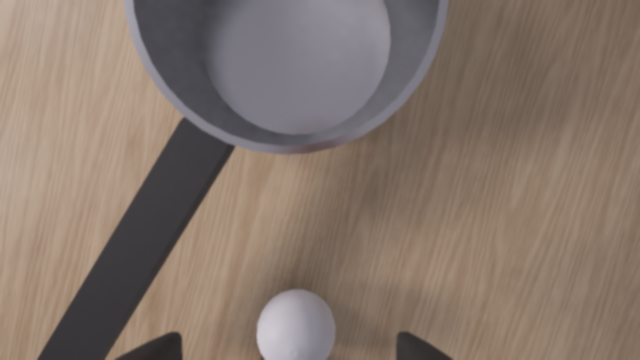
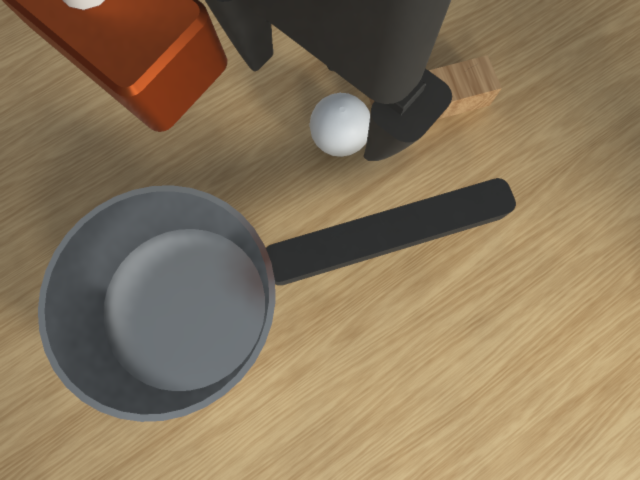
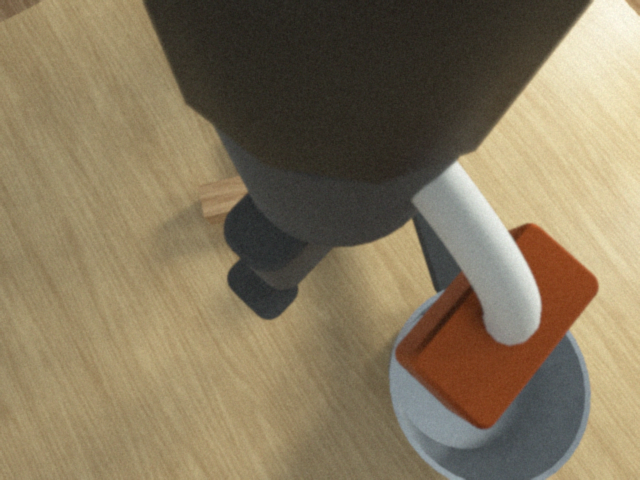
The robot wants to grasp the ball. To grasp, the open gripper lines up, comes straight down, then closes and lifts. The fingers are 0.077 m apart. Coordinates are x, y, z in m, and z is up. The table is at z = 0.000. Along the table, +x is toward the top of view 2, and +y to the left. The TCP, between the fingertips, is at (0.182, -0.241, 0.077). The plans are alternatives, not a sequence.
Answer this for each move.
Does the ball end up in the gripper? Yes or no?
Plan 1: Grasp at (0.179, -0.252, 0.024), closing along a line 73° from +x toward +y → No
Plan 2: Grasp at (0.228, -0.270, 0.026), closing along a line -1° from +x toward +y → No
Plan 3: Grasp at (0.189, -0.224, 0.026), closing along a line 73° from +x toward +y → No
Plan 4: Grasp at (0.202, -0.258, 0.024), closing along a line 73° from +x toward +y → Yes
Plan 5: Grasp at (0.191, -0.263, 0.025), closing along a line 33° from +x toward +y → Yes
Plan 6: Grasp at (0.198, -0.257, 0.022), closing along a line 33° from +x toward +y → Yes
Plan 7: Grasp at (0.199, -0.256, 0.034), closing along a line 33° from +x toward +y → No
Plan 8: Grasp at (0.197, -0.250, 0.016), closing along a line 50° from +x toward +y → Yes
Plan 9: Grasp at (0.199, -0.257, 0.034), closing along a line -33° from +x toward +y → No
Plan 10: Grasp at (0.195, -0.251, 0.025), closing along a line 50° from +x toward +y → Yes
